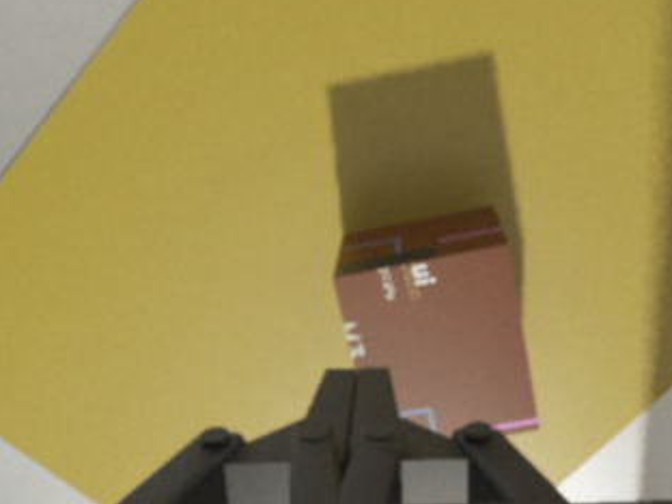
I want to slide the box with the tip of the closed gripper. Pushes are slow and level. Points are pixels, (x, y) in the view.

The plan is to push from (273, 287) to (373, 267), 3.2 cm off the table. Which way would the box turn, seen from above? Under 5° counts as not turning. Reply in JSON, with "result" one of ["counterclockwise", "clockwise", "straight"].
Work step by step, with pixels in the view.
In the view, it goes mostly right.
The center of mass is at (437, 328).
The push's line passes above the center of mass.
Pushing right, above the center of mass, turns it clockwise.
Answer: {"result": "clockwise"}
